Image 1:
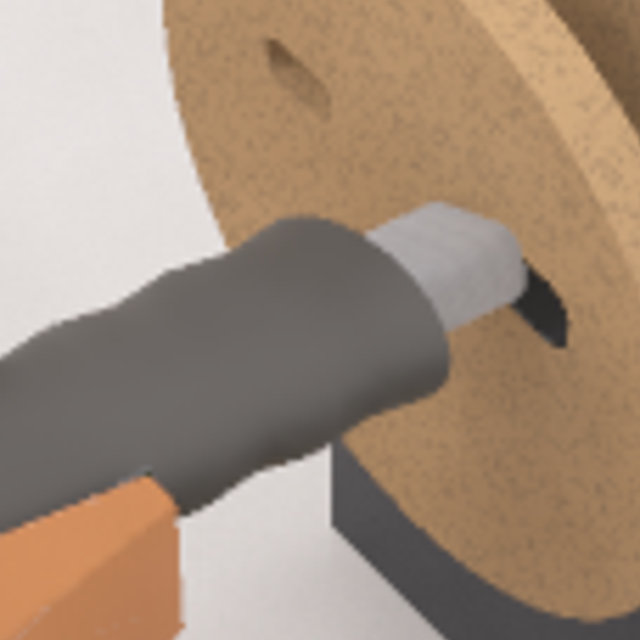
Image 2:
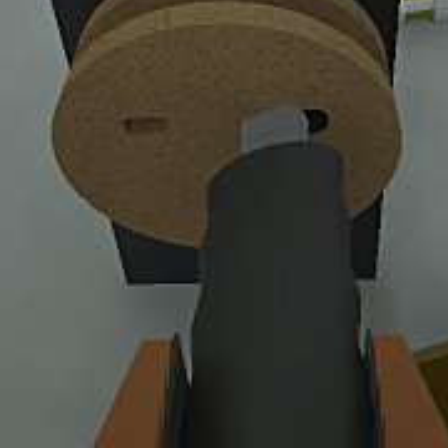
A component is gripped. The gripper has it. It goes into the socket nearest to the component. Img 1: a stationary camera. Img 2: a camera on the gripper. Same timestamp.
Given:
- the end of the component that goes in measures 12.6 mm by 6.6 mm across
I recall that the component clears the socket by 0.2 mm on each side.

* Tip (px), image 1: [478, 248]
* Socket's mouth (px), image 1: [516, 283]
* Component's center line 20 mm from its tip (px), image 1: [287, 339]
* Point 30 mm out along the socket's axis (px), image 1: [227, 457]
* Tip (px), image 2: [274, 121]
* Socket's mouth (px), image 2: [294, 122]
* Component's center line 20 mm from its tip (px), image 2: [274, 213]
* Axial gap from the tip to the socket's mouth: 1.0 mm
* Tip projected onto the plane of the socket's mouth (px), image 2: [274, 117]
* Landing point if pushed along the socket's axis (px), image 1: [487, 242]
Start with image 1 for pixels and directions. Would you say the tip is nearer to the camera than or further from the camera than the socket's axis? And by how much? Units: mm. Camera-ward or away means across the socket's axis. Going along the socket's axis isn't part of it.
0.9 mm further
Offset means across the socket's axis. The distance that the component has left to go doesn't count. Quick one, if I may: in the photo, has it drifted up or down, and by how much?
Up, 4.1 mm
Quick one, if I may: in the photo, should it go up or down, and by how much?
Down, 4.1 mm
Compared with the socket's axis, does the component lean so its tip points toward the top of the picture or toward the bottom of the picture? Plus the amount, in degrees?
4° down
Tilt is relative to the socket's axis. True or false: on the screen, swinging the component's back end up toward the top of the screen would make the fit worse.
True
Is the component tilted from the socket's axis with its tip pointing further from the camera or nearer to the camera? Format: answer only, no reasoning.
Further
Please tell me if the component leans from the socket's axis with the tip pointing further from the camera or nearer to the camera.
Further
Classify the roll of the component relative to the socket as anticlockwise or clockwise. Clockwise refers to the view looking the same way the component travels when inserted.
Anticlockwise
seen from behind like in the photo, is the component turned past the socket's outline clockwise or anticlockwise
anticlockwise
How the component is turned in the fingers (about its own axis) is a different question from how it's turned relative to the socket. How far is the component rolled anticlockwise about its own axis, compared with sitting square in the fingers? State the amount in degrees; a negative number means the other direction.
25
